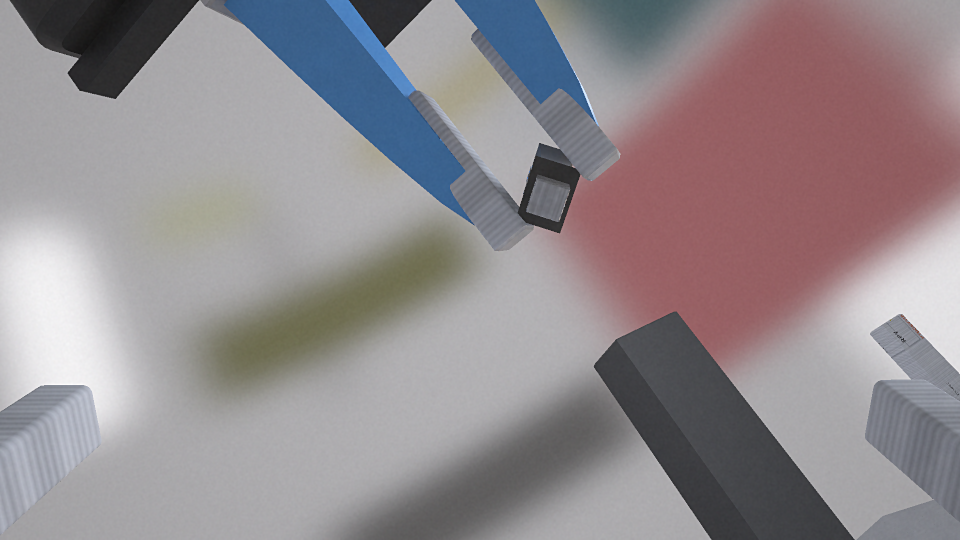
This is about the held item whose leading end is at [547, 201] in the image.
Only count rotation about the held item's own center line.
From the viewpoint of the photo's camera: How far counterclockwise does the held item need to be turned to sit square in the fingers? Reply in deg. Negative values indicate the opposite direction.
-32
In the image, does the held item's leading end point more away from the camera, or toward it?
toward
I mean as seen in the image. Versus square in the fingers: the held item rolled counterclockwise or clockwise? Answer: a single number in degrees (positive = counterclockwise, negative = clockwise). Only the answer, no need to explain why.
32
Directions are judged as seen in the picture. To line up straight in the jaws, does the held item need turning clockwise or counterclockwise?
clockwise
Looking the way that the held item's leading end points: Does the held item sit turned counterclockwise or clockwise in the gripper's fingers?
clockwise
